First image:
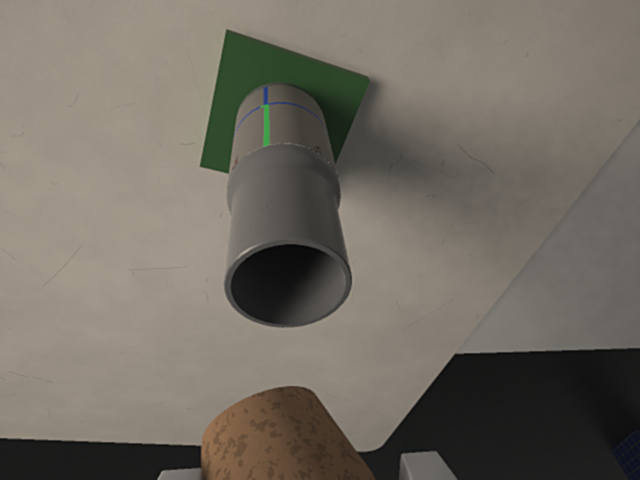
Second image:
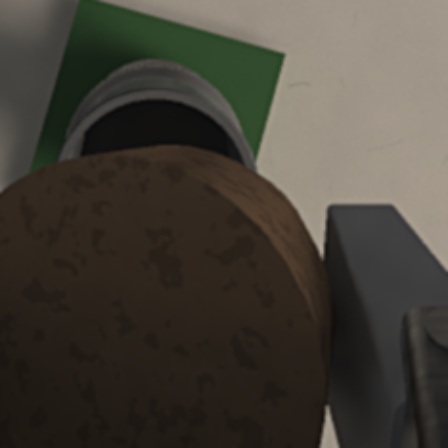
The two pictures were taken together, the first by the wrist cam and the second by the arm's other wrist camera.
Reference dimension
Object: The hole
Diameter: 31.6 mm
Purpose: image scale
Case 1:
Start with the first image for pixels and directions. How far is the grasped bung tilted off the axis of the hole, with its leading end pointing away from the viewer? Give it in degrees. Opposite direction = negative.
-1.6

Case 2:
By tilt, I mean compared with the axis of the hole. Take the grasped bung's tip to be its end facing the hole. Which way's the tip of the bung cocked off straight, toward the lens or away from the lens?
Toward

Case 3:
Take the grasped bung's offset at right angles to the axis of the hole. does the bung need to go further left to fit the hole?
no

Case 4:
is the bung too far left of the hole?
yes

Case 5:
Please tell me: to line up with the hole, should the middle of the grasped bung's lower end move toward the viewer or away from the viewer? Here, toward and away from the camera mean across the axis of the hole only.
away

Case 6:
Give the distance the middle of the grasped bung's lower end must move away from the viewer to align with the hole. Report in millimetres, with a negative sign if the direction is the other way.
+1.2

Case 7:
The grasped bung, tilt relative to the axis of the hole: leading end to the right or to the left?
left

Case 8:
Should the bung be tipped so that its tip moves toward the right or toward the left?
Its tip should move toward the right.

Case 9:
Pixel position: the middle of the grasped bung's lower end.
(262, 422)

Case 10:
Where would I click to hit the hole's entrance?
(288, 287)

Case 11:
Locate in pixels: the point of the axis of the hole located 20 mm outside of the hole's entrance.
(292, 348)

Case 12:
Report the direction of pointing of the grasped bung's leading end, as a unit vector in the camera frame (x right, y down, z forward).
[-0.38, -0.62, 0.68]

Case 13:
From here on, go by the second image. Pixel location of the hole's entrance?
(155, 193)

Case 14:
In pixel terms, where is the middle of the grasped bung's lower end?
(213, 262)

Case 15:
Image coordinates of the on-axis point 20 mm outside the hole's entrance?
(156, 219)

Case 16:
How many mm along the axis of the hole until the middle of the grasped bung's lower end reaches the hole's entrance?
38.5 mm

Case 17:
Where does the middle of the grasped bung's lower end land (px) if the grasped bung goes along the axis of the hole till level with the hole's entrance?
(196, 200)

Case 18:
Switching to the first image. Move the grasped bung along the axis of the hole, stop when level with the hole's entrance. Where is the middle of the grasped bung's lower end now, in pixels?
(263, 285)

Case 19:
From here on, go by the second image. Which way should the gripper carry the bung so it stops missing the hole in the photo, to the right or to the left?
It should carry it to the left.

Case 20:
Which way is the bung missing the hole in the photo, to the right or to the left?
It's missing it to the right.
